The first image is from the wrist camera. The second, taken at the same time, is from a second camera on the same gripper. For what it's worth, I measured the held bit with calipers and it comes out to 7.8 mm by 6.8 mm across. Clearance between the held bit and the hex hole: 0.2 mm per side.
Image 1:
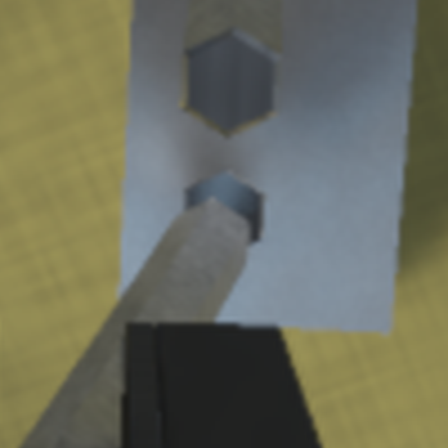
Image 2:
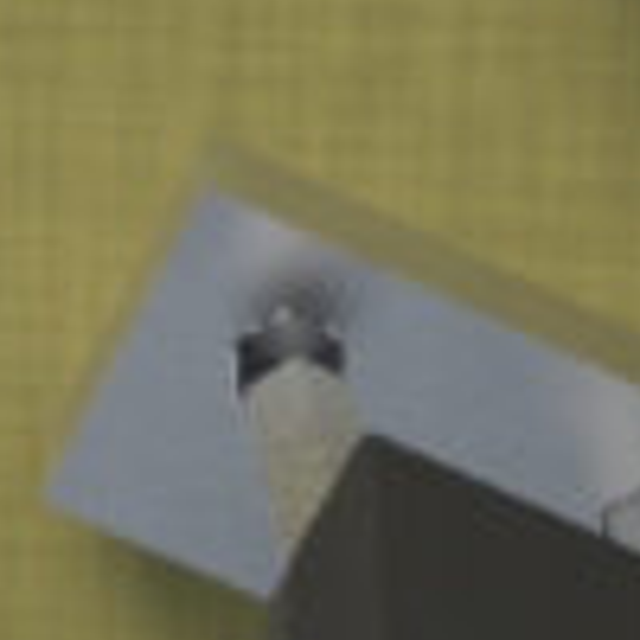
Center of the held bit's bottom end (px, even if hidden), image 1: [212, 237]
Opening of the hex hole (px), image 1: [223, 214]
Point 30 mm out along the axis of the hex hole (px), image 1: [217, 318]
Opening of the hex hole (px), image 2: [289, 370]
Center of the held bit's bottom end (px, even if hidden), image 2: [298, 409]
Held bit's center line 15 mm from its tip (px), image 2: [321, 483]
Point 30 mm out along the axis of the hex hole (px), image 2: [295, 571]
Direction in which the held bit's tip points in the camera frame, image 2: [-0.12, -0.30, 0.95]
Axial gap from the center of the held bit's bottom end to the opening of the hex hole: 8.0 mm
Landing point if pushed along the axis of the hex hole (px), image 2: [297, 360]
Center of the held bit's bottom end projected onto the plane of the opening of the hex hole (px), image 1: [214, 212]
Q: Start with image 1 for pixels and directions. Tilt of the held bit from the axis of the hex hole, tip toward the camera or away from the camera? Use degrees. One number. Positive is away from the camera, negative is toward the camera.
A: 1
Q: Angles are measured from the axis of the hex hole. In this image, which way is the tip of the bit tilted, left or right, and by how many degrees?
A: Right, 8 degrees
